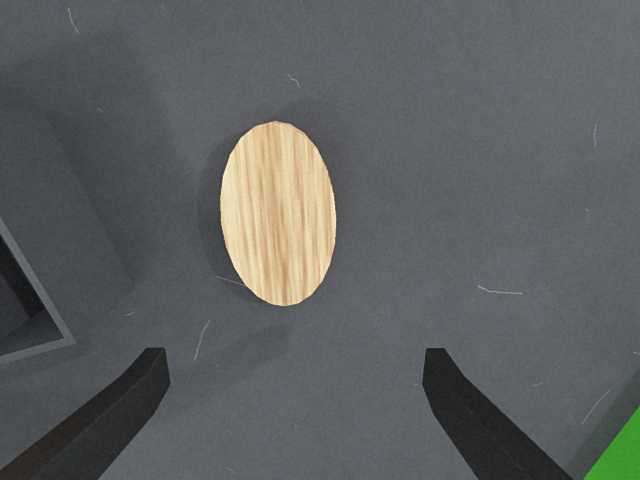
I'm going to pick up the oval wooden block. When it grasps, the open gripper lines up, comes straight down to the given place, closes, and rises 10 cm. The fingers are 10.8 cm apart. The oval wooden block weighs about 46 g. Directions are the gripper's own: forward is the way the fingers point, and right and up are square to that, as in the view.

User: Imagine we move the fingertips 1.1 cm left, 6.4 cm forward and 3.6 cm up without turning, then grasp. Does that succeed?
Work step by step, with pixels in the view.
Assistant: Open fingertips: (185, 237) and (380, 238)
Their height above the table: 0.7 cm
Way in: clear.
The fingers overlap it by 1.0 cm from their tips.
Width at the pads: 5.8 cm
Once gripped, the pads press on it about 5° from head-on.
Weight: about 46 g
Center of mass: (280, 217), 1.2 cm horizontally from the middle of where it's gripped
The pads can hold that.
Answer: Yes

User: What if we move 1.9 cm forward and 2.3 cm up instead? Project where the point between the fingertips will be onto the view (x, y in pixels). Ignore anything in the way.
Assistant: (297, 297)

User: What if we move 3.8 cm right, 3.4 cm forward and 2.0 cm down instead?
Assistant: (373, 357)
